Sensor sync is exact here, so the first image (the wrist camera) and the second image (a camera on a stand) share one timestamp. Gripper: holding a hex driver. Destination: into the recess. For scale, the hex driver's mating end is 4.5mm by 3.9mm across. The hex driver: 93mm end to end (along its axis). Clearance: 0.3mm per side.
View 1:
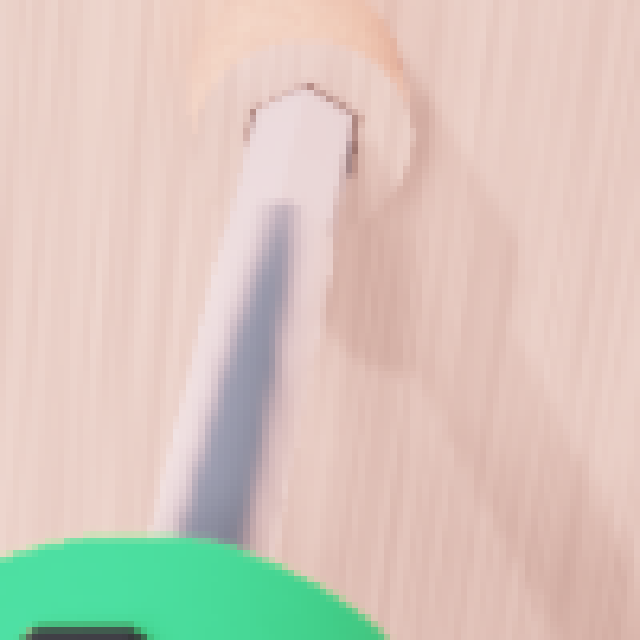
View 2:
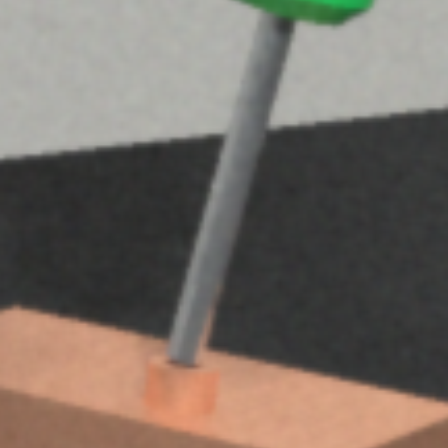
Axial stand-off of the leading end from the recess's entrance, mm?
0.4 mm

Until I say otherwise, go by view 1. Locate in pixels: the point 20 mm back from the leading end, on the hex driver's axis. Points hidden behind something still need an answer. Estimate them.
[248, 380]

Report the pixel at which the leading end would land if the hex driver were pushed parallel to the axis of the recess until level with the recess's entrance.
[303, 129]

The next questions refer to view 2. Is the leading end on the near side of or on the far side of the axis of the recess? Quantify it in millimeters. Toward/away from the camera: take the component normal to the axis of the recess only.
0.5 mm to the near side

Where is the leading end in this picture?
[182, 360]

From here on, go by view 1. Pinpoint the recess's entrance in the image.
[302, 142]

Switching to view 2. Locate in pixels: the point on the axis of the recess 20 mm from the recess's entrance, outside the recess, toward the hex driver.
[203, 203]

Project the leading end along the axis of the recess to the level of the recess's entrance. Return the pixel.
[182, 364]

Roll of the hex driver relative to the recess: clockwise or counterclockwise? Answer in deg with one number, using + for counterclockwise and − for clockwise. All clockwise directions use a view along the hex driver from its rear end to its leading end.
+3.1

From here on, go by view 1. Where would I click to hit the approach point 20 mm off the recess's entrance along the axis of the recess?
[329, 381]

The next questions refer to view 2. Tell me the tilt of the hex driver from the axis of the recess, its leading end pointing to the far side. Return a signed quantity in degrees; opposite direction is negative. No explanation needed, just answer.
+2.4

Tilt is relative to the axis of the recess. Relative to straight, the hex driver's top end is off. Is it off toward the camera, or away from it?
toward

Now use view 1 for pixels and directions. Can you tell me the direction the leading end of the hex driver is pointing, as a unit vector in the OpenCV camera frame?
[0.15, -0.63, 0.76]

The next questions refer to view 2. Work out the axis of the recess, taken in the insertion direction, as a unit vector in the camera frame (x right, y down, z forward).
[-0.12, 0.97, 0.20]

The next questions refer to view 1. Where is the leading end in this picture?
[304, 134]

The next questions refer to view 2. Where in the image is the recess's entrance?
[184, 363]

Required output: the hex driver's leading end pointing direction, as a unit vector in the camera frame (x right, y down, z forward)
[-0.26, 0.93, 0.24]

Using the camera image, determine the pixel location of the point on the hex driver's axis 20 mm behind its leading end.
[225, 206]

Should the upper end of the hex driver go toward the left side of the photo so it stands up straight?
Yes

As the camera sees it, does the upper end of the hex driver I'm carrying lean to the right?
Yes

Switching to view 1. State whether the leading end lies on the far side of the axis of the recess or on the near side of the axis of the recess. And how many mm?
0.5 mm to the near side

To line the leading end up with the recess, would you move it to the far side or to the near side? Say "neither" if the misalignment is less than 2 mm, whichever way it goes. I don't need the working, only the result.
neither
